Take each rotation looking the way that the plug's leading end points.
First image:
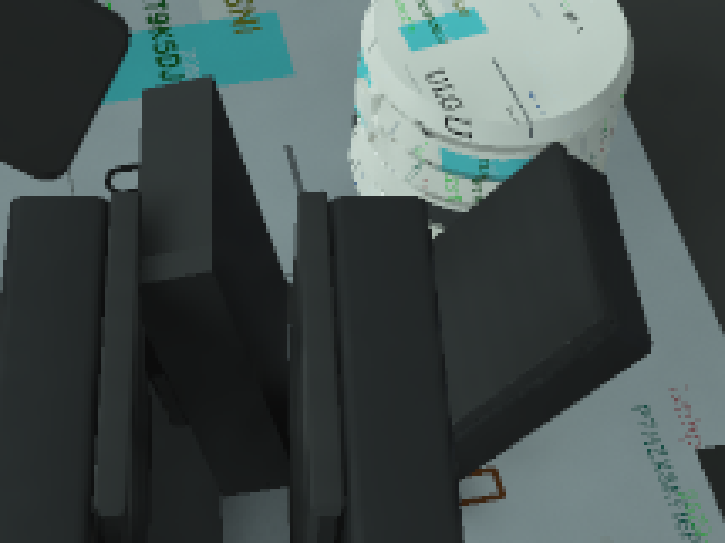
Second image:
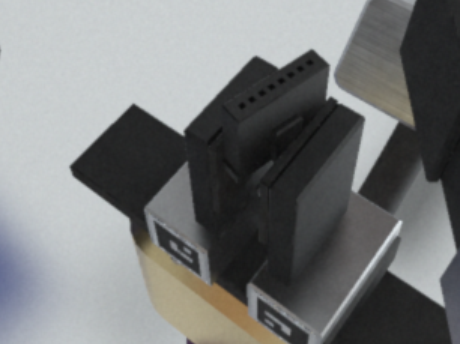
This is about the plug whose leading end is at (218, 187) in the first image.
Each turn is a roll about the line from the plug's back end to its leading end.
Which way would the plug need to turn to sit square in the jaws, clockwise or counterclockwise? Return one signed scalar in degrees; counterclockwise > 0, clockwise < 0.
-15

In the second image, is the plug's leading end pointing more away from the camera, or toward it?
toward

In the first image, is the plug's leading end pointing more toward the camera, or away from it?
away

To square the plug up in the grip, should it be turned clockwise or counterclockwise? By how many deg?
clockwise, 15°
